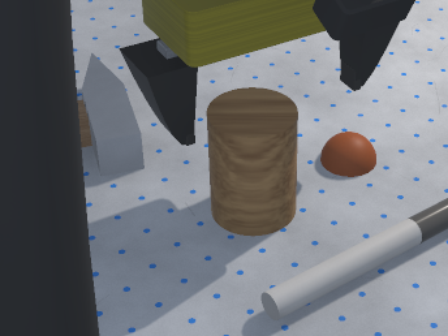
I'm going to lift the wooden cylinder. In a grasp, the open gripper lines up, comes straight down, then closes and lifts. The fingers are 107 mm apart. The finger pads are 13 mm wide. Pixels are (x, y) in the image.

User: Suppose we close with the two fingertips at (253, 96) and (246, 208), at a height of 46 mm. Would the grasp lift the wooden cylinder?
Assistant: Yes.
